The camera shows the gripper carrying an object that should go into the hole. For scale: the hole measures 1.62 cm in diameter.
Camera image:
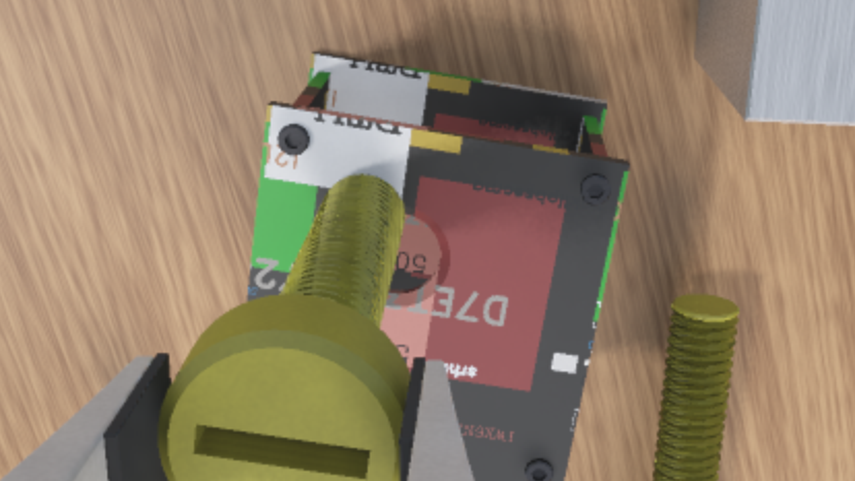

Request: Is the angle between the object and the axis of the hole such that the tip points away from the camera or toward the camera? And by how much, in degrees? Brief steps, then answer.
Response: If it were straight, the object would be seen about 17° from end-on
It's seen about 19° from end-on
Its tail end leans 19 - 17 = 2° away from the camera, so its tip points toward the camera
=> Toward, 2°

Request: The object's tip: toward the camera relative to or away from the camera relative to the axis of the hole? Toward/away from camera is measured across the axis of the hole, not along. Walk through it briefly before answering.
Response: Tip at (363, 212), hole at (397, 256)
Gap along the axis ≈ 1.5 mm
Pushed straight in, it lands at (364, 210)
Its miss has a component of 34.3 px toward the camera
Scale that way ≈ 5.04 px/mm
Offset = 34.3 / 5.04 = 6.8 mm
=> Toward

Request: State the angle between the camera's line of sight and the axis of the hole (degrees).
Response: 19°

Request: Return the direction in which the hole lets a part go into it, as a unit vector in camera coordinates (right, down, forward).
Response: [0.00, -0.35, 0.94]

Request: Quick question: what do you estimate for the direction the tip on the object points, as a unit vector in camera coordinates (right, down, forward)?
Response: [0.00, -0.37, 0.93]

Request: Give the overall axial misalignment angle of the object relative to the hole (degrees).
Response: 1°
